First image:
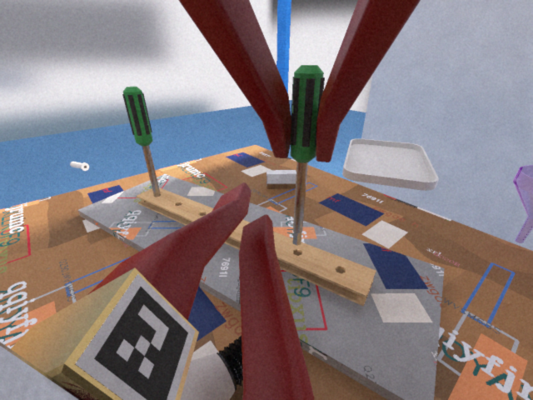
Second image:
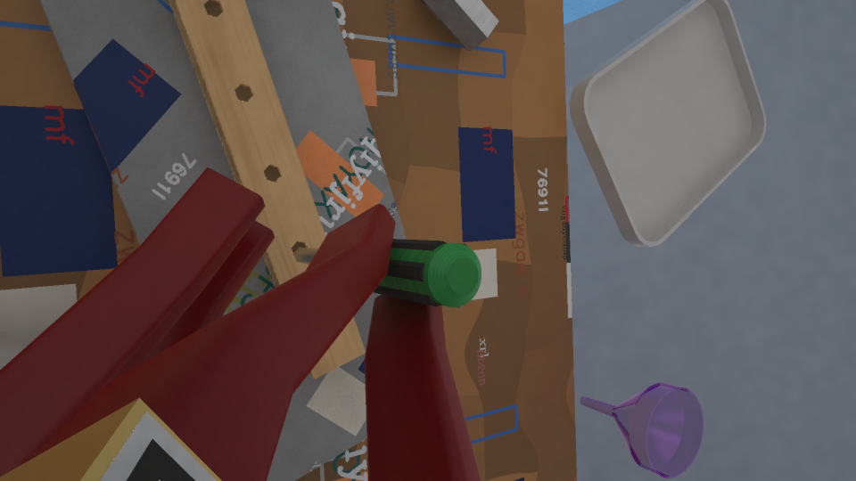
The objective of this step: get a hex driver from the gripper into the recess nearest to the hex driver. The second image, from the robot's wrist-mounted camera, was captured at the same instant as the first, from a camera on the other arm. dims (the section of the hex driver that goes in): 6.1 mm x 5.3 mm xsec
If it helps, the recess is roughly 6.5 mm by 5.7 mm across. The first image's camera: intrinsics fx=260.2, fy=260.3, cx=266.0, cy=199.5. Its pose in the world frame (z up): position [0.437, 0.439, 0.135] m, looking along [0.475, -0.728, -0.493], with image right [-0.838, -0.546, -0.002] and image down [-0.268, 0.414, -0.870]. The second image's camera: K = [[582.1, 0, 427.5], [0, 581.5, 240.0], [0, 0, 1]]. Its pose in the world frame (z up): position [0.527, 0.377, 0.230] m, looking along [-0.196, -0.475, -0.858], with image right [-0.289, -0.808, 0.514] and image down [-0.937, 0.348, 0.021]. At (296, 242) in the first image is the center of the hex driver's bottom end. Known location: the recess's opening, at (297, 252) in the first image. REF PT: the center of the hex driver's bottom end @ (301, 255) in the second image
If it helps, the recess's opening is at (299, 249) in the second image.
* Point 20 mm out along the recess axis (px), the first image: (299, 228)
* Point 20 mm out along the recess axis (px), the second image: (318, 251)
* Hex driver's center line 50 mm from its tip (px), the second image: (358, 262)
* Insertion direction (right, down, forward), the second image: [-0.51, -0.02, 0.86]
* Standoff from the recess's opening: 10.7 mm
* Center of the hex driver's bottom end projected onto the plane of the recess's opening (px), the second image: (292, 254)
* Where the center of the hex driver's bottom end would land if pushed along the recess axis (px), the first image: (296, 255)

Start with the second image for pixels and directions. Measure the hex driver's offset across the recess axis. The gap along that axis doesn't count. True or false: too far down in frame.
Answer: True

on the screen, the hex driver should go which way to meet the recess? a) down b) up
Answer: b

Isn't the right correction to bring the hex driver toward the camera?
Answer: No

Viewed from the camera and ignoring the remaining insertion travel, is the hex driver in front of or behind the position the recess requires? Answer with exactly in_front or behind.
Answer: in_front

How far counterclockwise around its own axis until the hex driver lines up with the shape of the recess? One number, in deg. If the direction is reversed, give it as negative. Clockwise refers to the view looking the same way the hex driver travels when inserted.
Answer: +4

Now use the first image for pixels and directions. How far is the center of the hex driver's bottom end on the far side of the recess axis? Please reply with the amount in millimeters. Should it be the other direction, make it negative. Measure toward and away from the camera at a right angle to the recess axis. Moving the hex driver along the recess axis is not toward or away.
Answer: -3.3

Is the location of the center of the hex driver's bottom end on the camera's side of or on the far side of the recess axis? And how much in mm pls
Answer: Camera's side, 3.3 mm
